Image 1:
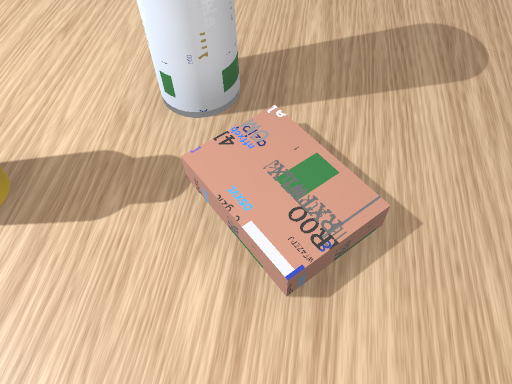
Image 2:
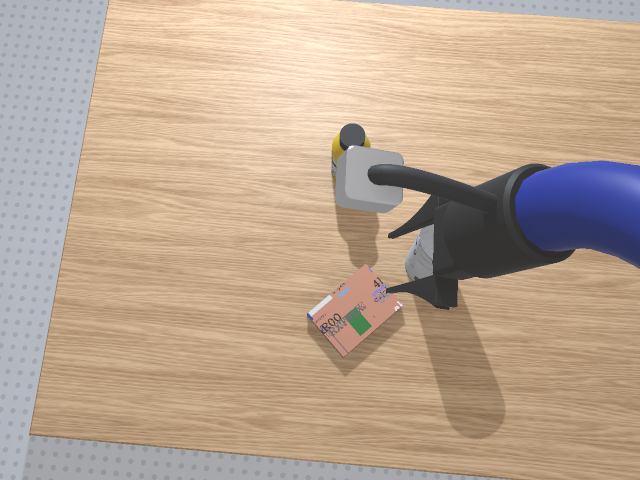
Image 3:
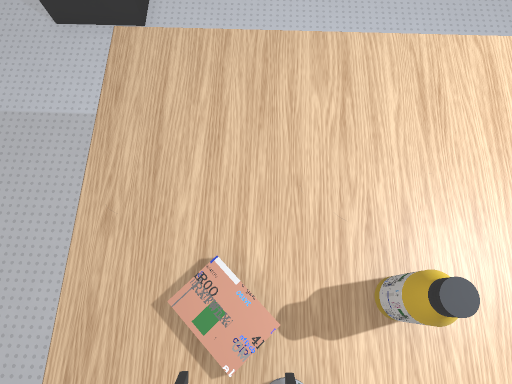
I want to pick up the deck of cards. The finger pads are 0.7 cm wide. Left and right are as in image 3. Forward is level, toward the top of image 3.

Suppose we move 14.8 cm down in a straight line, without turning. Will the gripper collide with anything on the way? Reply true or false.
true
